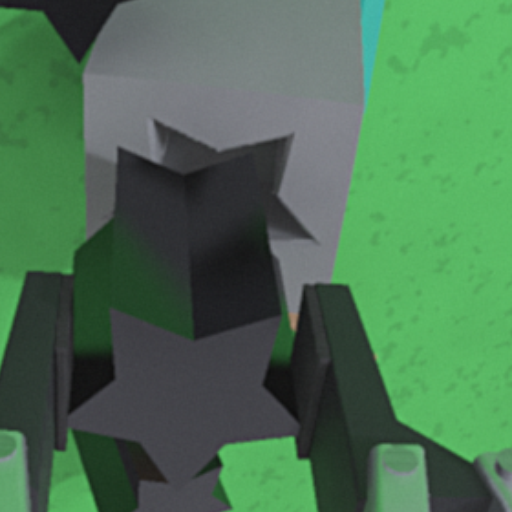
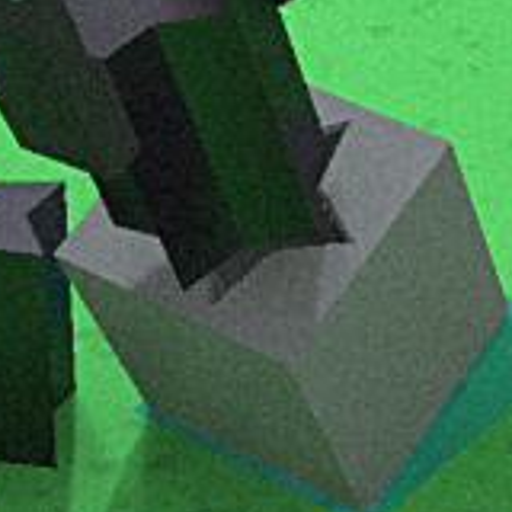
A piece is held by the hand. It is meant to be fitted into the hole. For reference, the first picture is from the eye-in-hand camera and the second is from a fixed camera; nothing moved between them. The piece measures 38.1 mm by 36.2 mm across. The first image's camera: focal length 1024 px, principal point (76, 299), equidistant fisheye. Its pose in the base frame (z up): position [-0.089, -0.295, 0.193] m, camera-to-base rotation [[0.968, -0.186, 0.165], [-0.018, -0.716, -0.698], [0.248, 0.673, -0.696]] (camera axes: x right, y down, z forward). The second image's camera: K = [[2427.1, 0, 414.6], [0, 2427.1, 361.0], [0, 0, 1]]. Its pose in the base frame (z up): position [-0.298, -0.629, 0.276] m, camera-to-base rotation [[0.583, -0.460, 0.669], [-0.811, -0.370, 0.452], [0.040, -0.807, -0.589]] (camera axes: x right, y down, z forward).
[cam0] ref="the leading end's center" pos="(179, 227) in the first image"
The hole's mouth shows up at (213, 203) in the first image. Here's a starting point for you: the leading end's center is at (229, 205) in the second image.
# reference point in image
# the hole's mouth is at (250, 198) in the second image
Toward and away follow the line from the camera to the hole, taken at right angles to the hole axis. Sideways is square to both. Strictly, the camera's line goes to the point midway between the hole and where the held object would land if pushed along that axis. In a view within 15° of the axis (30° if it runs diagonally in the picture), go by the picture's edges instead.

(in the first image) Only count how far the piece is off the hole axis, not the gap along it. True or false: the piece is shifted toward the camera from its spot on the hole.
False

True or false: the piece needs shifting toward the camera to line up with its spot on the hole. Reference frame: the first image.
True

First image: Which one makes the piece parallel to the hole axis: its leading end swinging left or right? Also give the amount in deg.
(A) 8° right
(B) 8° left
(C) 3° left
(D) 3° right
A

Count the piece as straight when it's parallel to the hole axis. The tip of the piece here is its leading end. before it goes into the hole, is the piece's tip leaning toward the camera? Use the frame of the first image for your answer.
no

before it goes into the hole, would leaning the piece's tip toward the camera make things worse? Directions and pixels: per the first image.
no

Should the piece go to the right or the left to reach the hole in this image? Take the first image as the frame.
The right

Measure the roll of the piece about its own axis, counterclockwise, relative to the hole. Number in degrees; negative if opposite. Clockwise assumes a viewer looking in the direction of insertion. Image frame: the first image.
-1
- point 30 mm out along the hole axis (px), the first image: (194, 317)
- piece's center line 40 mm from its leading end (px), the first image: (186, 371)
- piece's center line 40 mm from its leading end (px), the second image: (151, 16)
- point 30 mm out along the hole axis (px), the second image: (197, 88)
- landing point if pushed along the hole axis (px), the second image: (239, 226)
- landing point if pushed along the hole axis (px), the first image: (183, 206)
